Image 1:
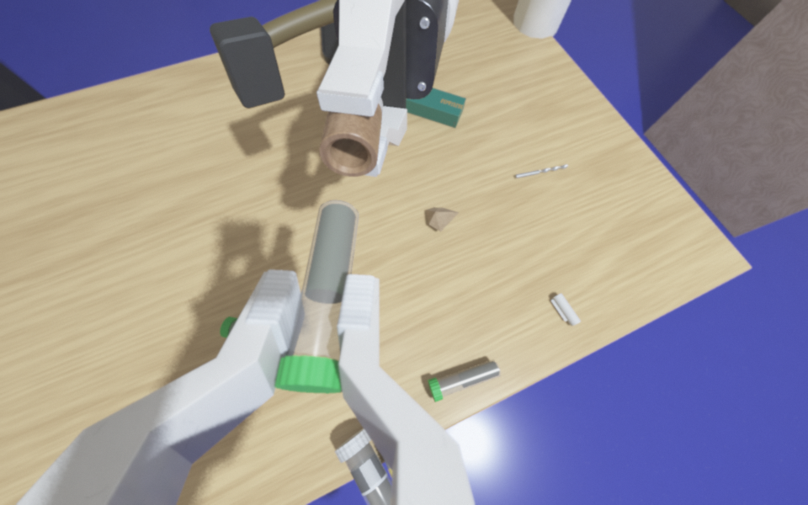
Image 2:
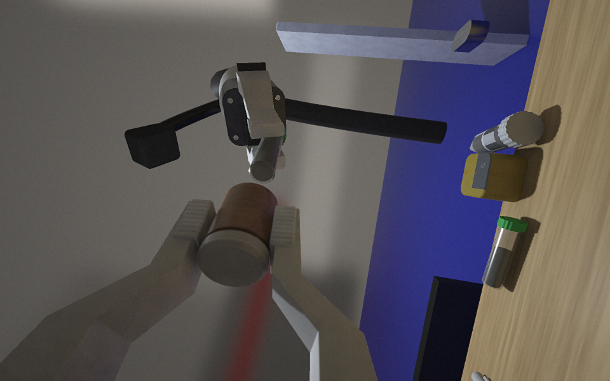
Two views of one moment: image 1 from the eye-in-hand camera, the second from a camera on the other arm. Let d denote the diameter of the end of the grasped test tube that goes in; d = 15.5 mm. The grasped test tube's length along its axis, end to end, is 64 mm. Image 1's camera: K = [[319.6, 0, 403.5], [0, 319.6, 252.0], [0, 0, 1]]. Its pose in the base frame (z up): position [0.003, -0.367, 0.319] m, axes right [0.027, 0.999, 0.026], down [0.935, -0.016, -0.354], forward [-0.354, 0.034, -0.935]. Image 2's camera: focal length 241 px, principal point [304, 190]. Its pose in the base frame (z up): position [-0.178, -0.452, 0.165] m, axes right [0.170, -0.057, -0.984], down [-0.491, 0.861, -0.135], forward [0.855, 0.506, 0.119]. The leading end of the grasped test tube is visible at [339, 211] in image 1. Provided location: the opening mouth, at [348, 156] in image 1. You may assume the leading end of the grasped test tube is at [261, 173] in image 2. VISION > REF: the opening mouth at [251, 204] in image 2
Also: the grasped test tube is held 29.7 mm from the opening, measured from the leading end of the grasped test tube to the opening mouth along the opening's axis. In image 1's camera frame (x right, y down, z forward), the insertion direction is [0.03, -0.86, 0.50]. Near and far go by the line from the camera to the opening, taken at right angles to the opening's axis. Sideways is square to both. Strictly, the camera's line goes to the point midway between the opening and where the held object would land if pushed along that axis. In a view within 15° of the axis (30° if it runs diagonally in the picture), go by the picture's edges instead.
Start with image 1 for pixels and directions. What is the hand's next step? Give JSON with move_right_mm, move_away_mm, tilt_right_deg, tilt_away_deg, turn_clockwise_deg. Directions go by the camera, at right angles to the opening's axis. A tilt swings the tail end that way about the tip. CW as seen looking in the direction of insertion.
{"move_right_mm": 0.0, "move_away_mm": 0.0, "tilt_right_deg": 0, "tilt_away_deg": 0, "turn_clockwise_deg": 0}
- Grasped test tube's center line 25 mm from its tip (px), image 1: [329, 268]
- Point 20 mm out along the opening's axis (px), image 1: [342, 192]
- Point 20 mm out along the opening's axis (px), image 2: [258, 182]
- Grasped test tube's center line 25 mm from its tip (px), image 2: [267, 154]
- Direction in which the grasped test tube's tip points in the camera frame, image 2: [-0.01, 0.56, -0.83]
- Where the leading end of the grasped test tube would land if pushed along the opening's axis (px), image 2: [251, 204]
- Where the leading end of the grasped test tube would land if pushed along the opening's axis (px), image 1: [348, 156]
